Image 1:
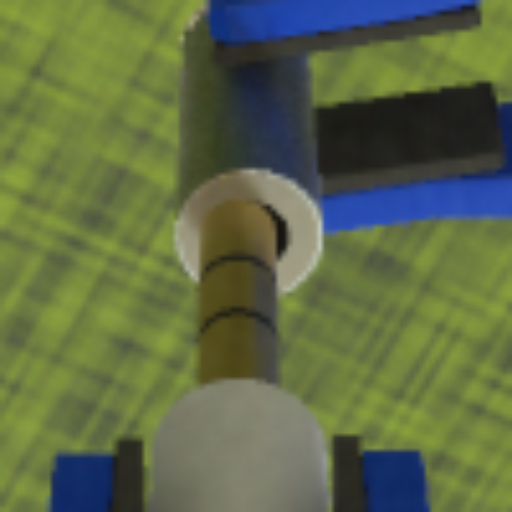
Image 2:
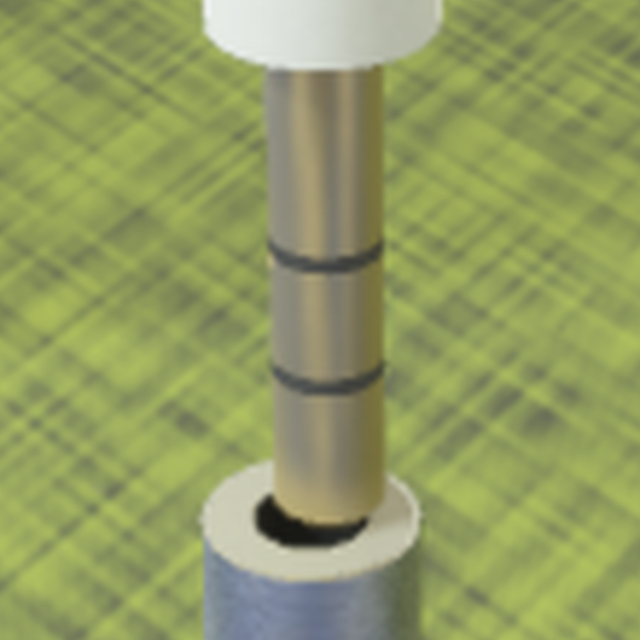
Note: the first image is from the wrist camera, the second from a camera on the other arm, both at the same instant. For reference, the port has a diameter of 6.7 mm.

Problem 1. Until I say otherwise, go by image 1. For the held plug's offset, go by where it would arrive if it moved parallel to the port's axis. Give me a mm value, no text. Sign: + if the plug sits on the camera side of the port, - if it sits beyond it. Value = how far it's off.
1.0
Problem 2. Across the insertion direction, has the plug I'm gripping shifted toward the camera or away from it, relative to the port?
It has shifted toward the camera.
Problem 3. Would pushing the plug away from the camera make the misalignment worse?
No
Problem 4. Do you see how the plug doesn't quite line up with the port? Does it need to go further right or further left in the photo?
It needs to go further right.
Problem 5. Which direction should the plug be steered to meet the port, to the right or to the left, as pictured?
It should be steered to the right.
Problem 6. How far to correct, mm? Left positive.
-1.0 mm
